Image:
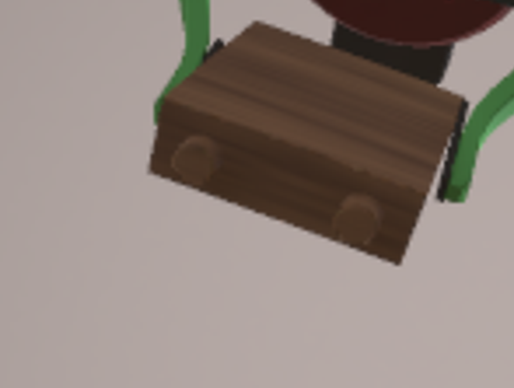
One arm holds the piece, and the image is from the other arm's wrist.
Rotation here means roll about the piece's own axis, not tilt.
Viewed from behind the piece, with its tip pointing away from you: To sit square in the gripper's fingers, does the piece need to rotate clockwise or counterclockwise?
clockwise
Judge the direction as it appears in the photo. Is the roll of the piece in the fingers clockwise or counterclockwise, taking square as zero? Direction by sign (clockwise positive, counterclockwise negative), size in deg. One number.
5.6
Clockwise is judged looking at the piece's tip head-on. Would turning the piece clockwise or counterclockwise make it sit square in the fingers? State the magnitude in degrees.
counterclockwise, 5.6 deg
